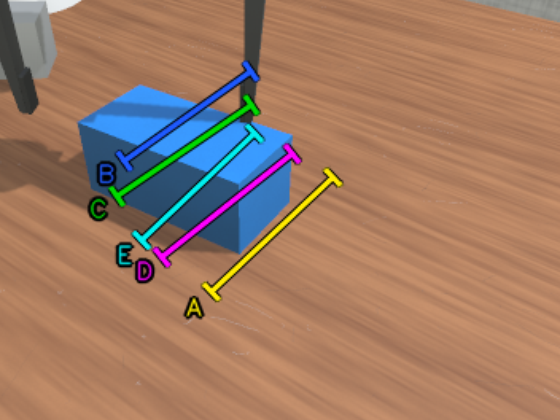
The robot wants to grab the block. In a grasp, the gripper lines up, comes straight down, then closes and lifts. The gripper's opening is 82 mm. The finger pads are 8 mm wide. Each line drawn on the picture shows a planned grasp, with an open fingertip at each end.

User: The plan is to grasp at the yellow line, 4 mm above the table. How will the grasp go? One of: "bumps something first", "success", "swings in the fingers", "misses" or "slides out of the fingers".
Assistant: misses
